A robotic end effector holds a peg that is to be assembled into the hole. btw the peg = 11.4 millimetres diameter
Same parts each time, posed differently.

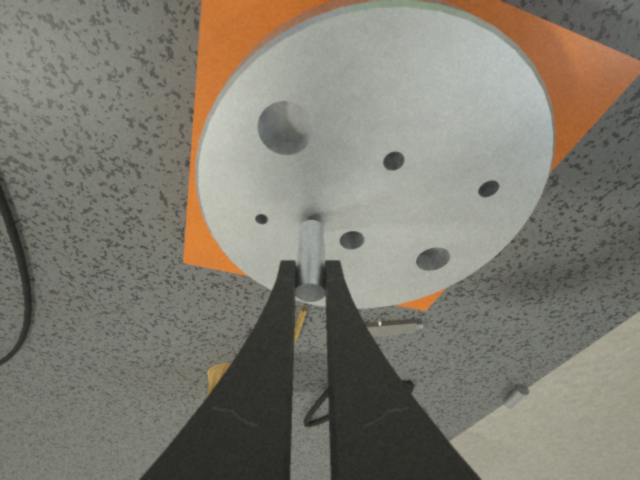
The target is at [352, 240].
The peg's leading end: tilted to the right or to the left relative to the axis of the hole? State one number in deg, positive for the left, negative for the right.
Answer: -1

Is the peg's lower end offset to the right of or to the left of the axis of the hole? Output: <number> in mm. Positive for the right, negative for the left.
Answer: -17.8

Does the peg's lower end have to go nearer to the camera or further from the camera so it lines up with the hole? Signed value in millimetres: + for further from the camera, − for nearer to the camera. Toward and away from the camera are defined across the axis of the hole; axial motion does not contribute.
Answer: 11.6

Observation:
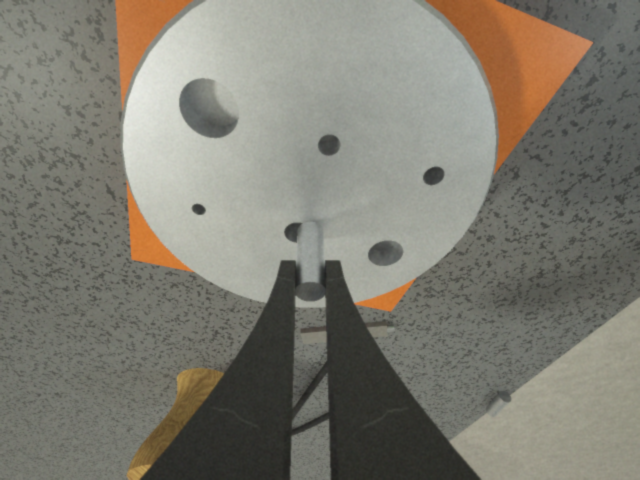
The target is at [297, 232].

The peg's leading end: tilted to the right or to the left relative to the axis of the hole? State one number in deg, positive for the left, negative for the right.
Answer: 0

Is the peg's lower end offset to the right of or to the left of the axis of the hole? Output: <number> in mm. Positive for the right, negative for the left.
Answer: 5.7

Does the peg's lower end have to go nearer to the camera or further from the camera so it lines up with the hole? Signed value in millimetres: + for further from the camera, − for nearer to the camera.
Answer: 1.1

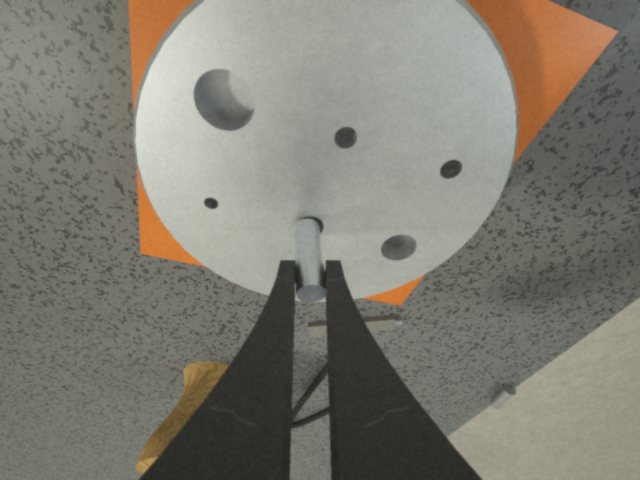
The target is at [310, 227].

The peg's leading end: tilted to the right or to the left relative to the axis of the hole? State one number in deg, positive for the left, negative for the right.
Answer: 4

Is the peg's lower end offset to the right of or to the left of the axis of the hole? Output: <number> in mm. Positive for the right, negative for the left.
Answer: -1.8

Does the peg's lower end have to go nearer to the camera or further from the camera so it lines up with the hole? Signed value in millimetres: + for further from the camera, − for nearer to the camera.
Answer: 0.0

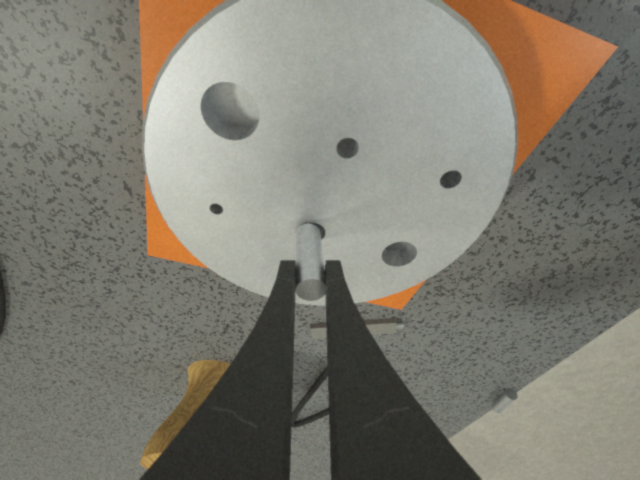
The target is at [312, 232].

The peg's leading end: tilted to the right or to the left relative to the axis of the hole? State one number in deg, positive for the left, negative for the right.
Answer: 4

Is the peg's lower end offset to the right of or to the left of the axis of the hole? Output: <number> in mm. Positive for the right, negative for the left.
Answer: -2.1

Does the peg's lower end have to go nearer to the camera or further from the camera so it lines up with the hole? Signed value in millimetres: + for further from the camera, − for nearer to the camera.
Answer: 0.6

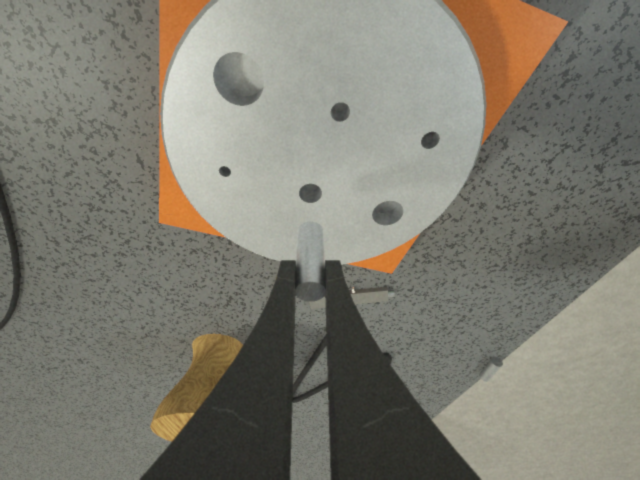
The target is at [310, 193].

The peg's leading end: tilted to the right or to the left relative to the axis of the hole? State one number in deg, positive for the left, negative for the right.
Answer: 0

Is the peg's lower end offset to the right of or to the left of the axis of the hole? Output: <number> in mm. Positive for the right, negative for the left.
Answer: 0.0

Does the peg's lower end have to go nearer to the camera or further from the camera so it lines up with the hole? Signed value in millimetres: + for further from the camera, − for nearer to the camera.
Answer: 0.0

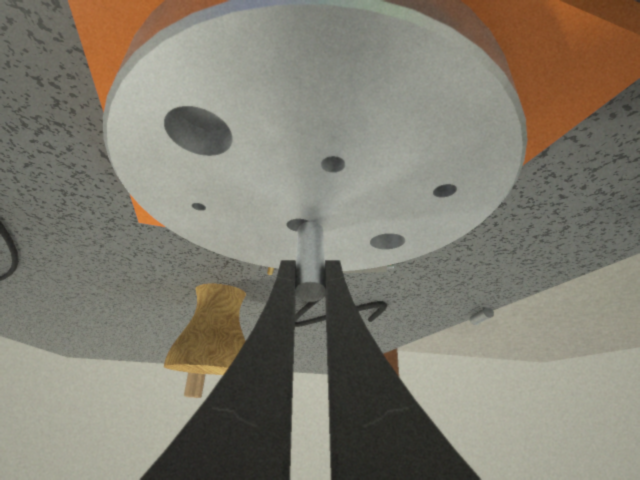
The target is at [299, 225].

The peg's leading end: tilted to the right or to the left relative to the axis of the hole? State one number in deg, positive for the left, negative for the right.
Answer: 1

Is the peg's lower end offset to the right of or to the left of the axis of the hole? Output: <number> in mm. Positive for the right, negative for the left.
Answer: 4.9

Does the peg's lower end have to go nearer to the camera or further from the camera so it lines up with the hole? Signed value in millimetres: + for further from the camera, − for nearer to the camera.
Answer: -1.1

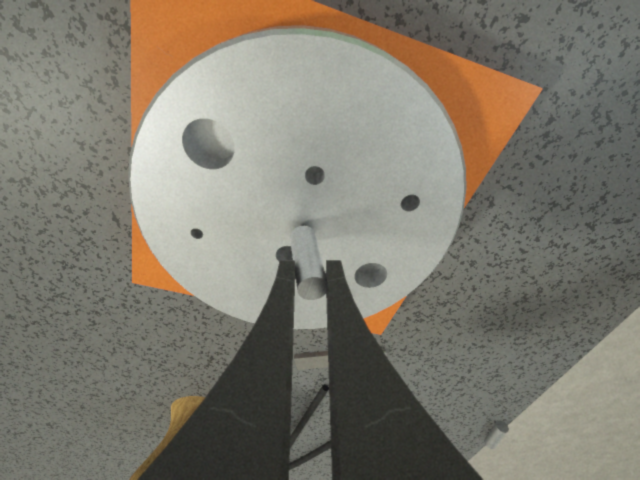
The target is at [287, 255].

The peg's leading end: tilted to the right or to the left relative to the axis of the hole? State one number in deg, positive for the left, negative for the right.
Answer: 7

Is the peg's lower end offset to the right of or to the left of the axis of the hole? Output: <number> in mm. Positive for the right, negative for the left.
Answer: 6.3

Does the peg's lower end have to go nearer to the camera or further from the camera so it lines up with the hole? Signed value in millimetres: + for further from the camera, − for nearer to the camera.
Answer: 13.9

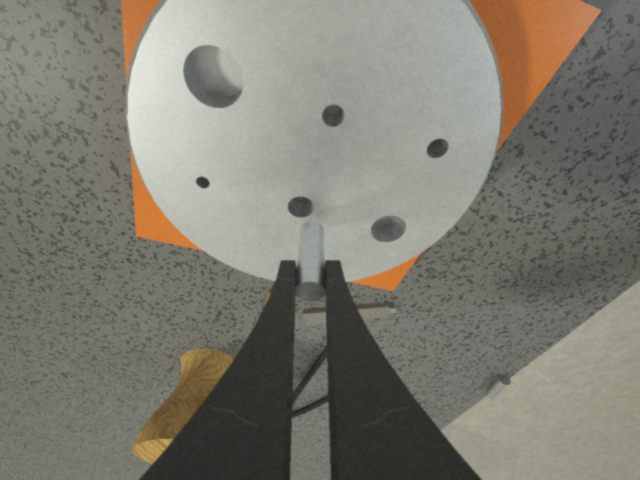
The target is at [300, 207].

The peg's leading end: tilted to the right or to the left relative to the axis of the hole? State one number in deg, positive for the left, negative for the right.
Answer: -1

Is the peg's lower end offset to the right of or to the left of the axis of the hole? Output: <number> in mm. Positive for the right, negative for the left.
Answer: 5.2

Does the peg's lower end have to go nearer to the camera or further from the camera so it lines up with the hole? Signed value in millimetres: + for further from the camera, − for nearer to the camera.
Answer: -6.7
